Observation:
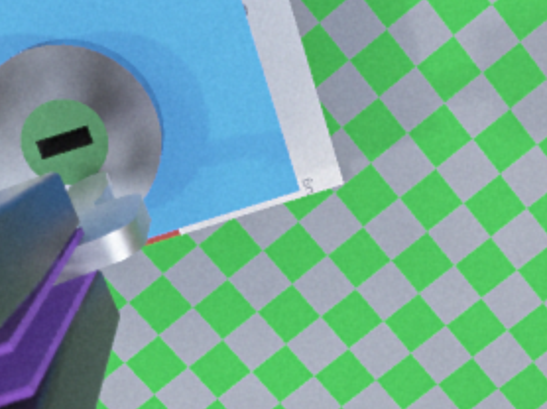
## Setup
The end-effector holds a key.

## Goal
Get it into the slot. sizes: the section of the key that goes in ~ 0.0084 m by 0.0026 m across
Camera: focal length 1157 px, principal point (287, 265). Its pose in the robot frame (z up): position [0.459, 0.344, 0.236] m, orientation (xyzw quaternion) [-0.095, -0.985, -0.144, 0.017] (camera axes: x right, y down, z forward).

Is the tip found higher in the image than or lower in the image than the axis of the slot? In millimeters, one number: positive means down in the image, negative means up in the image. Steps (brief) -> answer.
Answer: Tip at (98, 181), slot at (64, 142)
Gap along the axis ≈ 1.5 mm
Pushed straight in, it lands at (99, 179)
Its miss has a component of 37.1 px down in the image
Scale that way ≈ 5.95 px/mm
Offset = 37.1 / 5.95 = 6.2 mm
Answer: 6.2
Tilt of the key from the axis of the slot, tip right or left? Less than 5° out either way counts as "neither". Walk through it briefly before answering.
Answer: Tip at (98, 181)
20 mm back along its center line: (85, 209)
If it were straight, that would be at (85, 209)
The difference has a component of 0.0 px right
At about 6.78 px/mm, that's 0.0 / 6.78 = 0.0 mm
Its tail end leans asin(0.0 / 20) = 0° that way
Answer: neither
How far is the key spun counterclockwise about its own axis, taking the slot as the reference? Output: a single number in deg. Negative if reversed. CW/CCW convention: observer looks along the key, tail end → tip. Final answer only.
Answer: 3
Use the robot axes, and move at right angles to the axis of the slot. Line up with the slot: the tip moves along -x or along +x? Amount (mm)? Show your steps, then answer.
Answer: Move right ≈ -5.4 mm, along [-0.98, 0.18, 0.00]
Move down in the image ≈ -6.2 mm, along [0.18, 0.98, 0.00]
x: -5.4 × -0.98 + -6.2 × 0.18 = 4.2 mm
Answer: 4.2 mm +x
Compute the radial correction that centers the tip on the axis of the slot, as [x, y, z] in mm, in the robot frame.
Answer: [4.1, -7.1, 0.0]
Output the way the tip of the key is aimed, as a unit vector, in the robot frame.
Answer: [0.00, 0.00, -1.00]
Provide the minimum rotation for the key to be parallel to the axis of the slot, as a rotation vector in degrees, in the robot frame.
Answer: [0, 0, 0]
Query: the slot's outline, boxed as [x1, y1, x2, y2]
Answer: [35, 124, 93, 159]
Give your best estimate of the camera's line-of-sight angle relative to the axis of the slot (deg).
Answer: 13
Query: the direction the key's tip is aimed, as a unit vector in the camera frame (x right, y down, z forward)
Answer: [-0.06, -0.28, 0.96]
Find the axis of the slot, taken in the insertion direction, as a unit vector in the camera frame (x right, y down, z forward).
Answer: [-0.06, -0.28, 0.96]
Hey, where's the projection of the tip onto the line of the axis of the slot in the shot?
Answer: (63, 144)
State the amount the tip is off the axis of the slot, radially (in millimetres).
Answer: 8.2
